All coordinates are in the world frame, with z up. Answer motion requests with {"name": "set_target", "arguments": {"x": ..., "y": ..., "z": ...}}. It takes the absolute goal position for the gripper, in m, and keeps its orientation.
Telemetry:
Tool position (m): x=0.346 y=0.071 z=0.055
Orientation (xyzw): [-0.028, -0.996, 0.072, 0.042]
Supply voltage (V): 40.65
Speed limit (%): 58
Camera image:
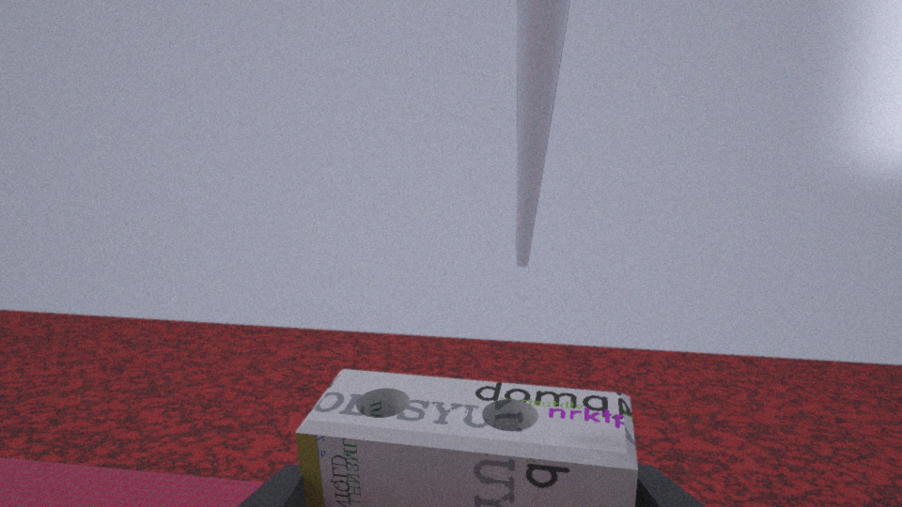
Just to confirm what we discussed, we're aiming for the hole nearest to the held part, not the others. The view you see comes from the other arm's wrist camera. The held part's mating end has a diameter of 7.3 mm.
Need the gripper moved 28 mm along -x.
{"name": "set_target", "arguments": {"x": 0.318, "y": 0.071, "z": 0.055}}
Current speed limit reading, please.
58%
